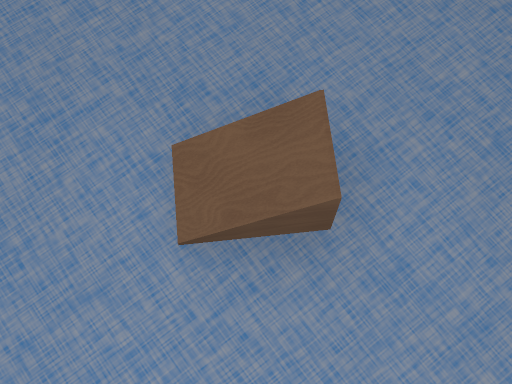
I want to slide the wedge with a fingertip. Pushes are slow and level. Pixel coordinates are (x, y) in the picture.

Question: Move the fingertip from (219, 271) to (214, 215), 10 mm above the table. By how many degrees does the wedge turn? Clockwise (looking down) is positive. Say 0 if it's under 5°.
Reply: 21
